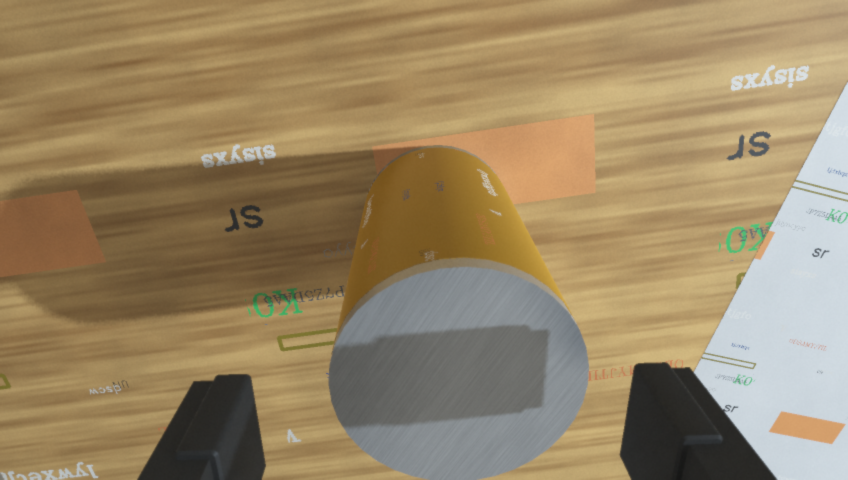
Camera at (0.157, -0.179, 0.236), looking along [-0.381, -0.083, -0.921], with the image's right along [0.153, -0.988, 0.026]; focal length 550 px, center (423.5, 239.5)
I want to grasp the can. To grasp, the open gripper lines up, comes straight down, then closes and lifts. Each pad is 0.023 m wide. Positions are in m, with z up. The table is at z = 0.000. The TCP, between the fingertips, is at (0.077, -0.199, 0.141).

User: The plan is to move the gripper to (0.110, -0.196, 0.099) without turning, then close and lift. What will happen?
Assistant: It slips out as the fingers close.

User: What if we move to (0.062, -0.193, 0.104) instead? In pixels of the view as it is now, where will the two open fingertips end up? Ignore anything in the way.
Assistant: (270, 370) and (547, 362)
